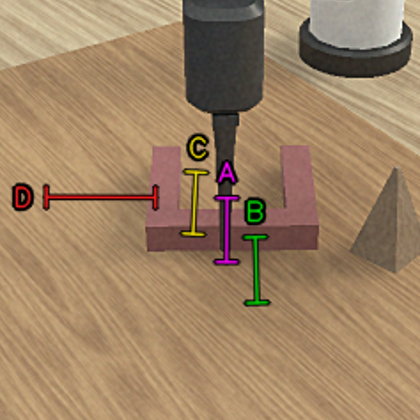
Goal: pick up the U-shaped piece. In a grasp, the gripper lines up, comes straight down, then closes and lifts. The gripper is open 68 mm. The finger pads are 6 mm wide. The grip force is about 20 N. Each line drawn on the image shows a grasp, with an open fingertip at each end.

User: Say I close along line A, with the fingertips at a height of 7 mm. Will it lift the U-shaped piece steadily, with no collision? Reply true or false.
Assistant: true
